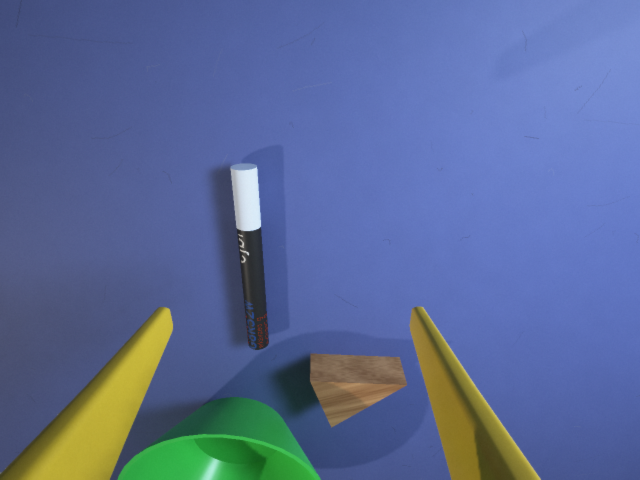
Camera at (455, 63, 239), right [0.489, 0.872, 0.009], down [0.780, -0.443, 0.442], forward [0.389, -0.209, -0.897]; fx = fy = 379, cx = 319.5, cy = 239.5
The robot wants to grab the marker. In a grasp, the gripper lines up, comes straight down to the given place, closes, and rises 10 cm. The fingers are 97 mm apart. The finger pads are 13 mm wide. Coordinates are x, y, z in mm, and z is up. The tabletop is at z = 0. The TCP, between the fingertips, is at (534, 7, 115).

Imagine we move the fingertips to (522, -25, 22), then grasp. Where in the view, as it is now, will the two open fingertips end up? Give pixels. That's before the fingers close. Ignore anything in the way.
(169, 233) and (323, 233)

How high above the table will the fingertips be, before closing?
22 mm

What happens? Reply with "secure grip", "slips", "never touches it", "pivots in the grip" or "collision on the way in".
never touches it

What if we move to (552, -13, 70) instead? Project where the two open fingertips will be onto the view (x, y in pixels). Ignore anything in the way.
(193, 304) and (372, 304)

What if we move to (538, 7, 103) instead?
(186, 308) and (408, 308)
